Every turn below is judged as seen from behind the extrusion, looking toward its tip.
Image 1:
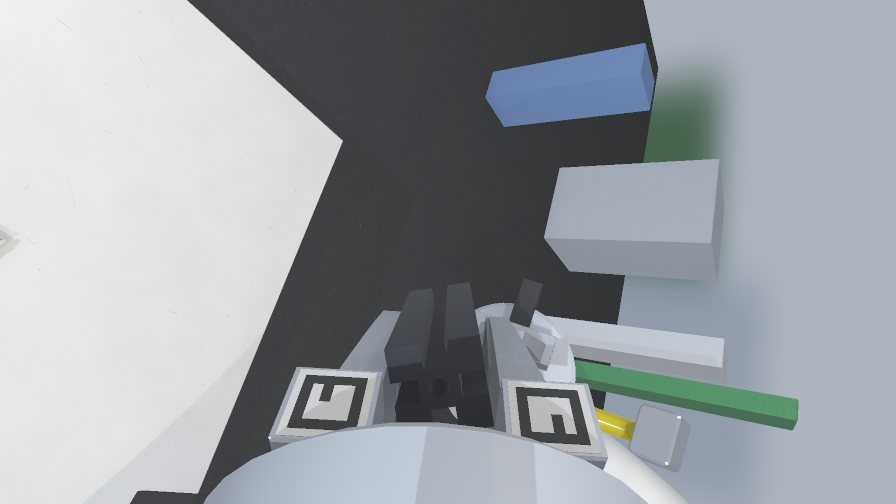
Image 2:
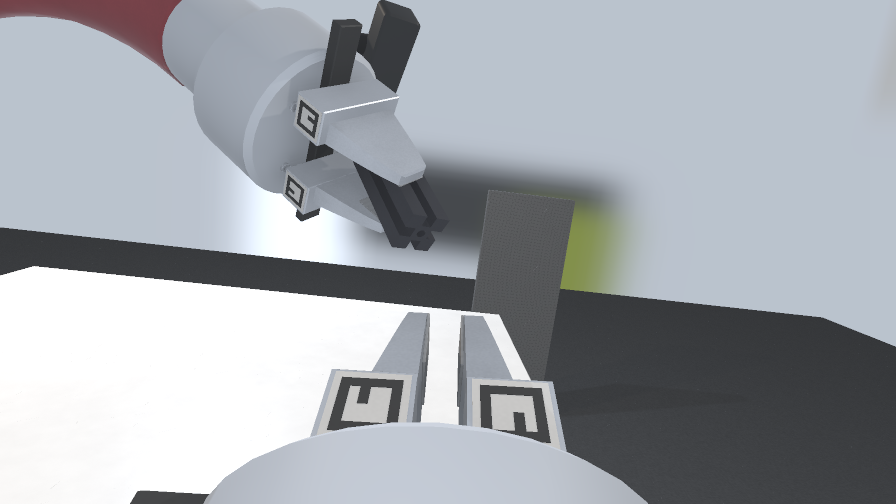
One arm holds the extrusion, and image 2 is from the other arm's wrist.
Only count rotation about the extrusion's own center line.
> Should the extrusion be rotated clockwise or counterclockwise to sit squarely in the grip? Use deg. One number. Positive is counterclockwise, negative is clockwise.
-12.5
